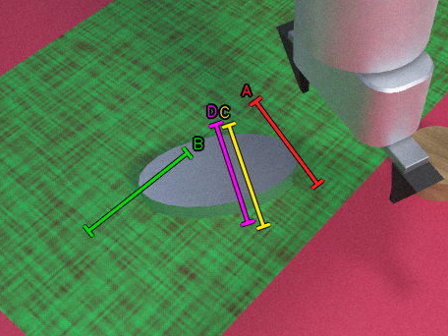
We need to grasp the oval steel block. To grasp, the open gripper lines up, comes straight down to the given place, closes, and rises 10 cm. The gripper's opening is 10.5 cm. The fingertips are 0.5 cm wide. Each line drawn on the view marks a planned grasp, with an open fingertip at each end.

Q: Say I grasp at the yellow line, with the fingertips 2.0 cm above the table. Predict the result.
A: The fingers miss it, and close on air.
